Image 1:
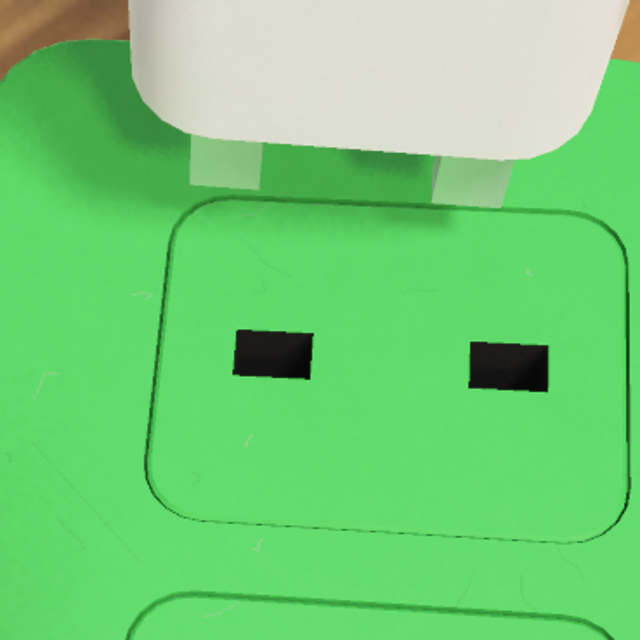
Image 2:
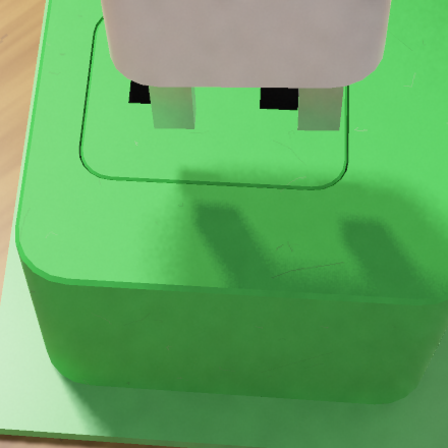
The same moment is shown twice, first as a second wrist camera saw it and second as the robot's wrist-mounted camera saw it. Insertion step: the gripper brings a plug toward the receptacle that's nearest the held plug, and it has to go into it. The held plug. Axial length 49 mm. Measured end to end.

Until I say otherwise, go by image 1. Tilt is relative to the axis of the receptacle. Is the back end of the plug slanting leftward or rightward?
It slants rightward.
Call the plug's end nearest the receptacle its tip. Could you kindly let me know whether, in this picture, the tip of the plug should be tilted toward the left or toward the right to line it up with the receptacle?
The tip should be tilted toward the right.
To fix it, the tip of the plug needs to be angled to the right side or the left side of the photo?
It needs to be angled to the right side.
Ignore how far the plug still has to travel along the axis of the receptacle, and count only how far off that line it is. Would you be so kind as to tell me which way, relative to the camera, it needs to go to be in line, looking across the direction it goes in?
Toward the camera
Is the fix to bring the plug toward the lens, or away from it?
Toward the lens, 12 mm.
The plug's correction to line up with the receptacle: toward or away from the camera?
Toward
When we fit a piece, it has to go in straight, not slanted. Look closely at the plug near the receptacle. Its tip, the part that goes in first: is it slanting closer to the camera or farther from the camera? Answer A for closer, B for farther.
B
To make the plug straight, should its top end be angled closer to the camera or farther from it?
It should be angled farther from the camera.
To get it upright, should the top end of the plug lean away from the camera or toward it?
away
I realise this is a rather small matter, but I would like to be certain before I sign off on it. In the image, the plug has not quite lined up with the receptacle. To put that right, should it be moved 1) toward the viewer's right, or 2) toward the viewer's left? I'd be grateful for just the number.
1
